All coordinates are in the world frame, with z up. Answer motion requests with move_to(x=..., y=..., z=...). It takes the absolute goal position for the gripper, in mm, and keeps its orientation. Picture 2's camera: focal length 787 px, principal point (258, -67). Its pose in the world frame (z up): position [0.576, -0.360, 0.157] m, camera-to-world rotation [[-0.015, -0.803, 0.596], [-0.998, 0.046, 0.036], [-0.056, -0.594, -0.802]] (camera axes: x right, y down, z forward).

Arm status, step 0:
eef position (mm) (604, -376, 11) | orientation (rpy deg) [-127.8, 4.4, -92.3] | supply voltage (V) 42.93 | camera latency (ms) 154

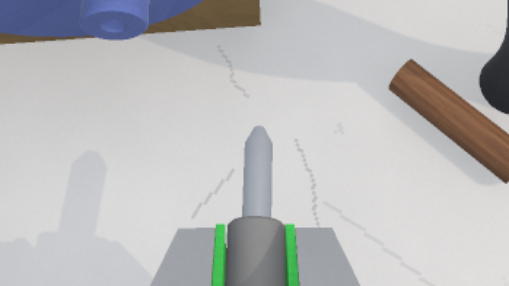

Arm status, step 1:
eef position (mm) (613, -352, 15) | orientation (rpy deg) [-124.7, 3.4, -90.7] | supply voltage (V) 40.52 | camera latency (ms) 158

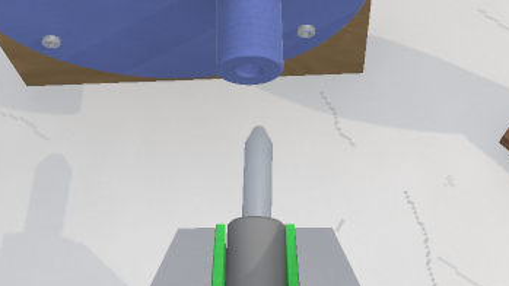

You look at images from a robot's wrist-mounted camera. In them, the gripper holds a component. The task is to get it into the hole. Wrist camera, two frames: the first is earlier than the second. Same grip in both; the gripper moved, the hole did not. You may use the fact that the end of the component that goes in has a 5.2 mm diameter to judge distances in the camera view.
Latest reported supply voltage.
40.52 V

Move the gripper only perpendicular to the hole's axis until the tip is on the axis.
move_to(x=613, y=-351, z=19)
